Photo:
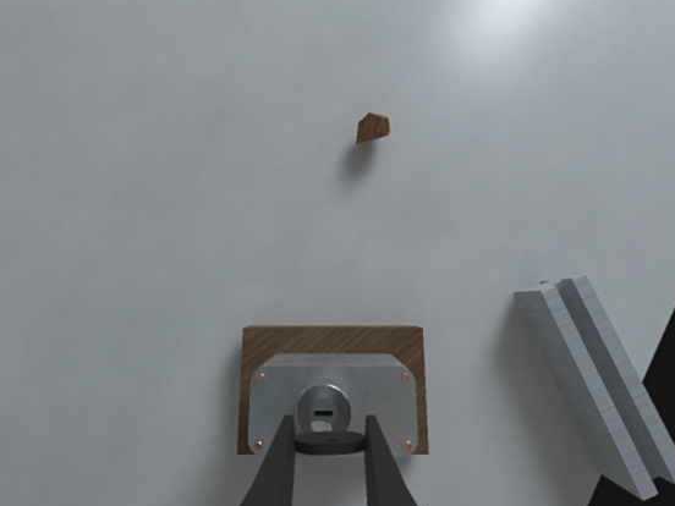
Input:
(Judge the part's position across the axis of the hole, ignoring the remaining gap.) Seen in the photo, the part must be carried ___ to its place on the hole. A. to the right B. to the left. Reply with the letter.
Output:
A
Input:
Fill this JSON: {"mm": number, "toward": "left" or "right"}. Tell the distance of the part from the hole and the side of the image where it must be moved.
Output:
{"mm": 1.5, "toward": "right"}
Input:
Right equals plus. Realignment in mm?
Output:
1.5 mm
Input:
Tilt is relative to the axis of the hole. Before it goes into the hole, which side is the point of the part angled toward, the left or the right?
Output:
It's angled toward the left.
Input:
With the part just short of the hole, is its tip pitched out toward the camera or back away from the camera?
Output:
Back away from the camera
